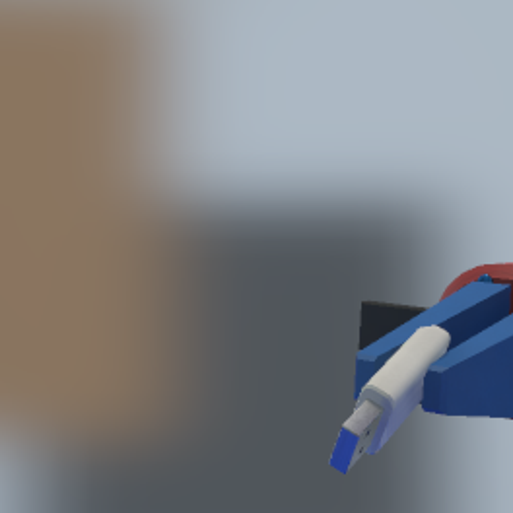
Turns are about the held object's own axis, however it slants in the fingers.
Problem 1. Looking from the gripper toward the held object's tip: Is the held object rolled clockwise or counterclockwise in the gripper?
counterclockwise
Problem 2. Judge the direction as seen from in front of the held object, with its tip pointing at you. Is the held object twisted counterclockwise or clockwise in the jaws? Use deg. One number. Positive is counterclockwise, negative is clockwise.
-26
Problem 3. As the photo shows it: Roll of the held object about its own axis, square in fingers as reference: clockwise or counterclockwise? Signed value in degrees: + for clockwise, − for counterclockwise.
26
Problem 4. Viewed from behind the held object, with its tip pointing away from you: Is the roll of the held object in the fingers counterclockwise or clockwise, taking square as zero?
counterclockwise
